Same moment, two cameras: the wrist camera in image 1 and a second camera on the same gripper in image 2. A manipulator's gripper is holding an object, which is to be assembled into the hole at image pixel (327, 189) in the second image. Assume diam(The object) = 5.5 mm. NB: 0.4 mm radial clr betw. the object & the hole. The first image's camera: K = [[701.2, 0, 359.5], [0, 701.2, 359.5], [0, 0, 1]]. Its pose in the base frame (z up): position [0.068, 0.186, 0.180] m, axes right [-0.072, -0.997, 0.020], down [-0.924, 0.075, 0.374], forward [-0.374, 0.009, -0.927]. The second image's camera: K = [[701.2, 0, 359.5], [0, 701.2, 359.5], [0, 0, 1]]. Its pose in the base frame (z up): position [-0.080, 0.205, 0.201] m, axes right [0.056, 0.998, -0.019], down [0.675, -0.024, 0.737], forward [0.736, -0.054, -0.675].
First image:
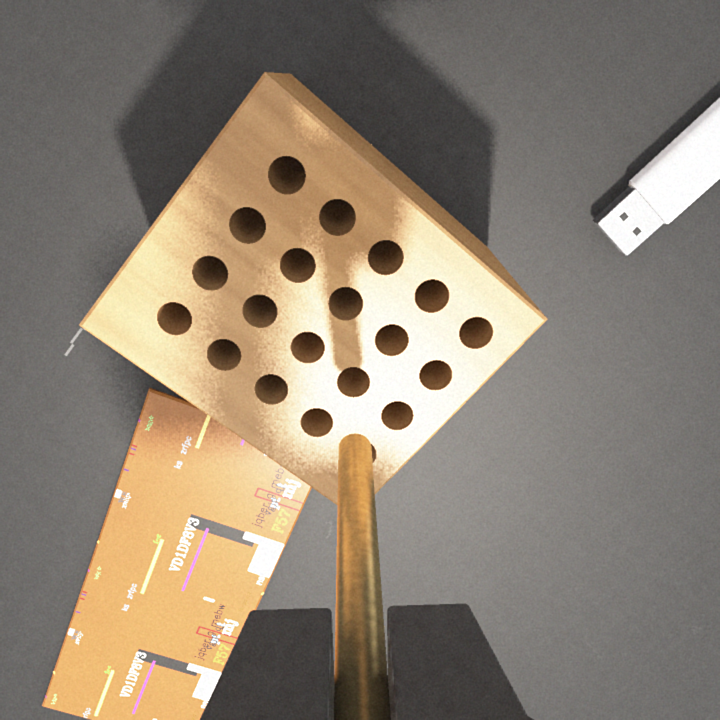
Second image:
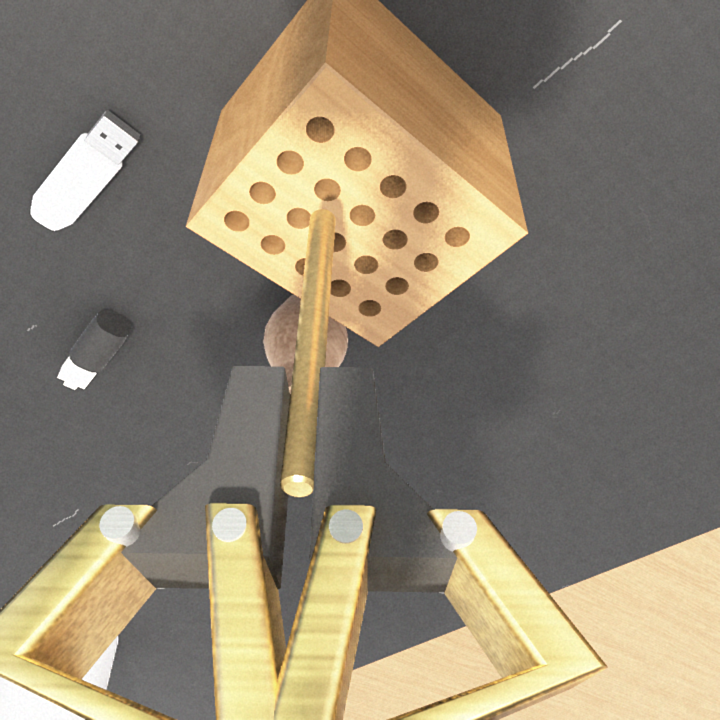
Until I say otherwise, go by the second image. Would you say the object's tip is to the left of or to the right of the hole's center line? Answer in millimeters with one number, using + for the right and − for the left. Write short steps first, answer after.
Tip at (322, 218), hole at (327, 189)
Gap along the axis ≈ 17.0 mm
Pushed straight in, it lands at (326, 174)
Its miss has a component of 1.9 px to the left
Scale that way ≈ 4.27 px/mm
Offset = 1.9 / 4.27 = 0.4 mm
=> -0.4
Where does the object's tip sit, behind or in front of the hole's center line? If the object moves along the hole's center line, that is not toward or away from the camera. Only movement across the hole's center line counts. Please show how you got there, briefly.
The second image: tip at (322, 218), hole at (327, 189)
The first image: tip at (354, 446), hole at (353, 382)
Let g be the gap along the axis, d the offset away from the second image's camera, and s the offset to the right in the second image
s ≈ -0.4 mm
In the second image it looks 6.0 mm out along the axis: 0.56 g + 0.83 d = 6.0
In the first image it looks 10.7 mm out along the axis: 0.4 g - 0.91 d - 0.11 s = 10.7
Solving: g = 17.0 mm, d = -4.2 mm
=> In front
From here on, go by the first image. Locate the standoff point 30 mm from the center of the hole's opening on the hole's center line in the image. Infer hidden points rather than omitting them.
(355, 463)
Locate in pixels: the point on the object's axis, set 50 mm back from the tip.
(361, 684)
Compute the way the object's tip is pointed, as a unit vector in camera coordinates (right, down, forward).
[-0.02, -0.37, 0.93]
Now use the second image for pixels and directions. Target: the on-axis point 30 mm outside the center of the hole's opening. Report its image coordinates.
(320, 272)
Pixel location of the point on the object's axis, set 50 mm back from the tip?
(306, 396)
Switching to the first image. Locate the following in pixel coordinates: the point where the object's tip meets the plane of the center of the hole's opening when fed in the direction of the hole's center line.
(353, 402)
